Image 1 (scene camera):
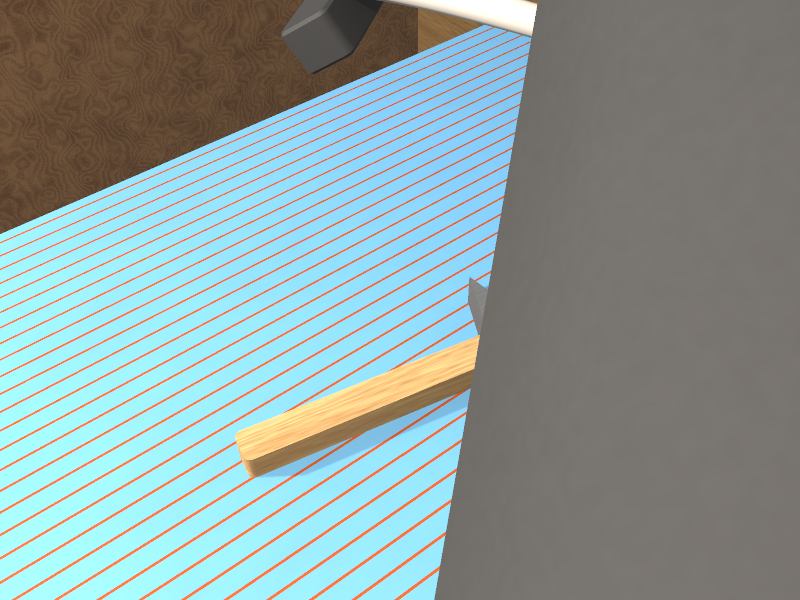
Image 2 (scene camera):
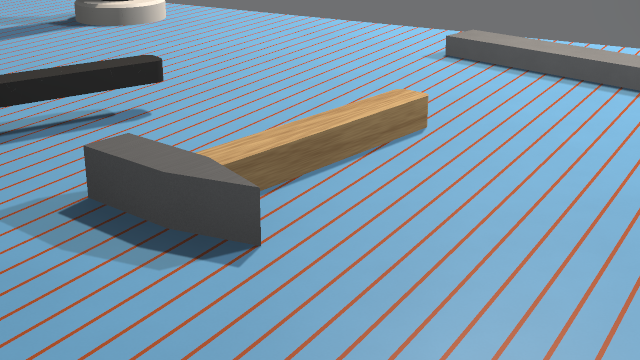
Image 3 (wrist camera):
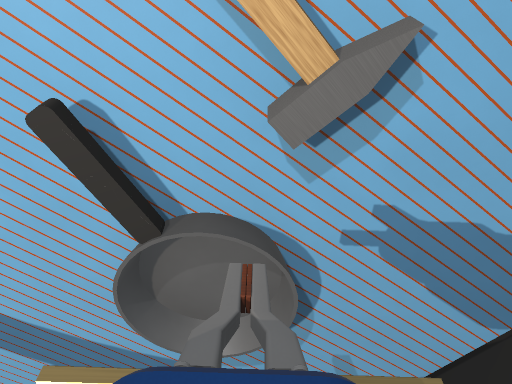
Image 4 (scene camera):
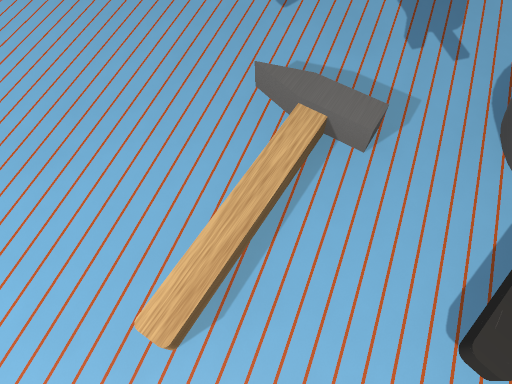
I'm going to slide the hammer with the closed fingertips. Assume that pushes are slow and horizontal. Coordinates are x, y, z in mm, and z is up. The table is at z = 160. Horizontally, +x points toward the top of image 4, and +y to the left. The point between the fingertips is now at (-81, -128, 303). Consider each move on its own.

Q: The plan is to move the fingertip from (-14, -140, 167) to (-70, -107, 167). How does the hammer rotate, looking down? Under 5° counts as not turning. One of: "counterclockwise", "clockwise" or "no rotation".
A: clockwise

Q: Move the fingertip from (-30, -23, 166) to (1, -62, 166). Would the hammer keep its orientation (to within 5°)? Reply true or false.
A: false

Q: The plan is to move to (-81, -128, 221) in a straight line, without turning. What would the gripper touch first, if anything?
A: Nothing

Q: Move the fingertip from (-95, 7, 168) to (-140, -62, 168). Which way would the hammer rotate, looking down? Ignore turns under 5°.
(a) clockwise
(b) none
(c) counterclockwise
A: c

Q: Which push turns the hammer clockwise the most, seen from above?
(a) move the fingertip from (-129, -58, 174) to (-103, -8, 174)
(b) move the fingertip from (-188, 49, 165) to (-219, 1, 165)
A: (a)

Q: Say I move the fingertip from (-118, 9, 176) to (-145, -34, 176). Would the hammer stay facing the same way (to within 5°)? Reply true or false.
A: false

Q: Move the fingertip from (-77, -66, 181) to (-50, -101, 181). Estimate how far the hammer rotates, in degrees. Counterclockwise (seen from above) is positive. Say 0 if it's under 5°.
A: 25

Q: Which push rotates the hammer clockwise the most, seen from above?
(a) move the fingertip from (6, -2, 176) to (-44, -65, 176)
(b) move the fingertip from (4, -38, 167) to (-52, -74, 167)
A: (a)
